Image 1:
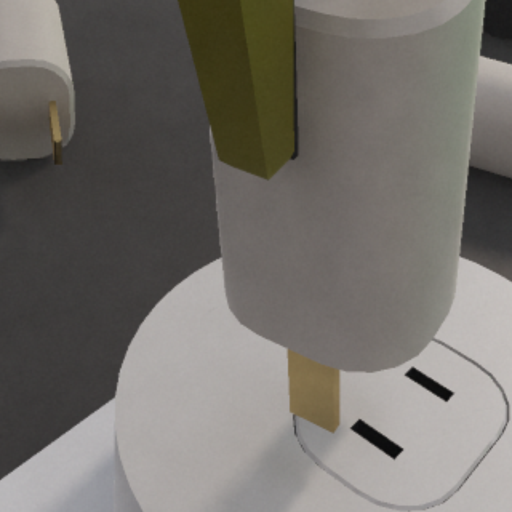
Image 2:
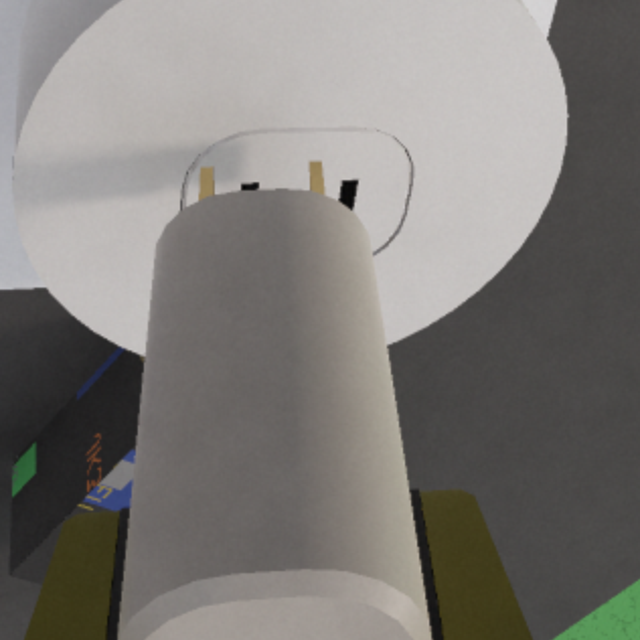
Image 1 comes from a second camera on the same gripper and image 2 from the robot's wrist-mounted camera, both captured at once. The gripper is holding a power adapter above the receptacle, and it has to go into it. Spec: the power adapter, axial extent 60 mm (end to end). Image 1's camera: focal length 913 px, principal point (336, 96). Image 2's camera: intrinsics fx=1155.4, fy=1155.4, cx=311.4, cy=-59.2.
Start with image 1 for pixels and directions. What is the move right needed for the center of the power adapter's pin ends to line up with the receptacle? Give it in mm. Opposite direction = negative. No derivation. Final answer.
8.9
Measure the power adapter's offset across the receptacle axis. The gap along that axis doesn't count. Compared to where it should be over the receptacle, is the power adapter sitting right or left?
left
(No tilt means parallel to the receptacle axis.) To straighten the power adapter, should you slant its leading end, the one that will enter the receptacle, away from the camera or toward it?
toward
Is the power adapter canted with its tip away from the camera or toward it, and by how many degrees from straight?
Tip away from the camera, 6°
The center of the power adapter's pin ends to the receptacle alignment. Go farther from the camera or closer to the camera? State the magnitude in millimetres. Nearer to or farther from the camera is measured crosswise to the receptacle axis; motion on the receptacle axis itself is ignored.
2.2 mm farther
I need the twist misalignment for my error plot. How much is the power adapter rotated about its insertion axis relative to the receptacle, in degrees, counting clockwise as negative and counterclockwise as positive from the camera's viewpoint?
8°
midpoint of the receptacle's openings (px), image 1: (403, 410)
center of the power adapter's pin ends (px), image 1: (339, 383)
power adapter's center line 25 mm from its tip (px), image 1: (340, 239)
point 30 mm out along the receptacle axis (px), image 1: (445, 230)
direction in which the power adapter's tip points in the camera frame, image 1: [0.00, 0.83, 0.55]
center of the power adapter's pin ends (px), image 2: (262, 183)
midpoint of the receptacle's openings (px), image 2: (297, 203)
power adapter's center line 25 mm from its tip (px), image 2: (266, 341)
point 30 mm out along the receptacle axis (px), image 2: (349, 400)
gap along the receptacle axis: 4.2 mm
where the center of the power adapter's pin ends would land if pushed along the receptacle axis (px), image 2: (256, 160)
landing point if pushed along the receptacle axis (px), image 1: (335, 406)
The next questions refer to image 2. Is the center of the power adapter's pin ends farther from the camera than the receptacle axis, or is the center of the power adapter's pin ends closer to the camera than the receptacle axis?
closer
